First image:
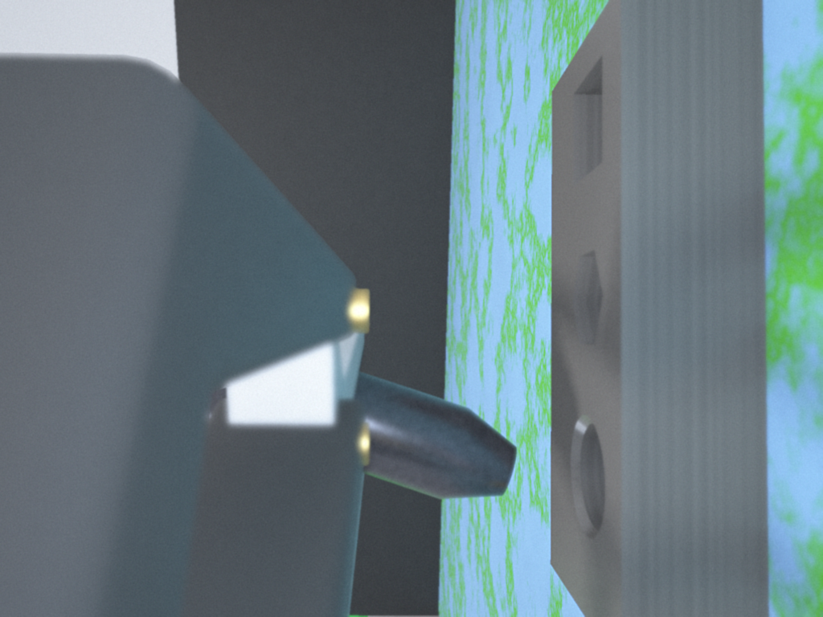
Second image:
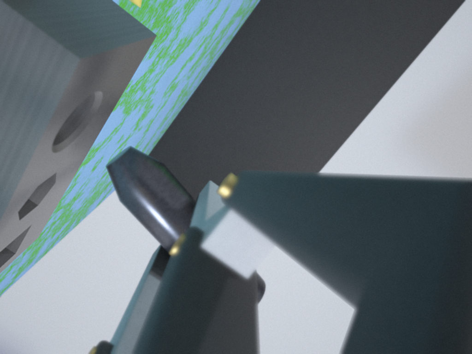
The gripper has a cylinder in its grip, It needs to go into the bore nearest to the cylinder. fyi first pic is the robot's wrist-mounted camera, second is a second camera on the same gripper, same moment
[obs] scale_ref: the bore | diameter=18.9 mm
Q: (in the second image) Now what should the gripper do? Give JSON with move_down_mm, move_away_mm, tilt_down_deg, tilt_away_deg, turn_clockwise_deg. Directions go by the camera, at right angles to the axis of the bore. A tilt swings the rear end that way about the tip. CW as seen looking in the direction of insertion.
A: {"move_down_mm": -1.2, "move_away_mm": 0.2, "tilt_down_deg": -13, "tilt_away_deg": -12, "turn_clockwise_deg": 0}
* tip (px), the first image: (508, 470)
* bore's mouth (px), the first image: (586, 475)
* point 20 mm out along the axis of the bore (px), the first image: (477, 474)
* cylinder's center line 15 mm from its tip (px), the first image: (430, 444)
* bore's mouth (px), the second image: (78, 122)
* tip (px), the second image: (118, 155)
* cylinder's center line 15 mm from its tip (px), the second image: (152, 193)
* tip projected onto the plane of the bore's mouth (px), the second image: (75, 125)
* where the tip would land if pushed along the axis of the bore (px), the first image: (587, 471)
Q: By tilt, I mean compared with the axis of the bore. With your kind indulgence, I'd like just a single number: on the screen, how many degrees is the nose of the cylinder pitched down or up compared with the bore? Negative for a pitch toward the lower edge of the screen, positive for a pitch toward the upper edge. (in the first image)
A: -18°
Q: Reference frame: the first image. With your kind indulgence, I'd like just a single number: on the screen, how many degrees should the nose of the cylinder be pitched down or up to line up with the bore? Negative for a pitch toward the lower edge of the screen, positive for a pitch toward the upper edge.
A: +18°
